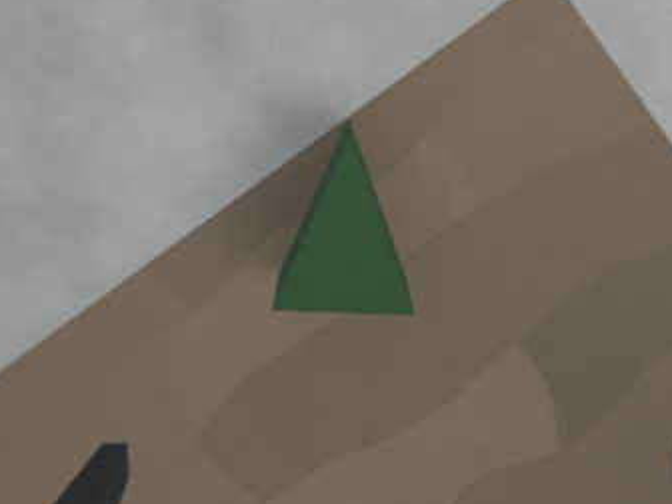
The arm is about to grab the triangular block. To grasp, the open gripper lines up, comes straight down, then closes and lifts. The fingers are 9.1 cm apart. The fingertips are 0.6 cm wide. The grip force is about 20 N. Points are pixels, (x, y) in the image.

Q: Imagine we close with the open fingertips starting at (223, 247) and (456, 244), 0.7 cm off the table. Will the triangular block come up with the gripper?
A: Yes
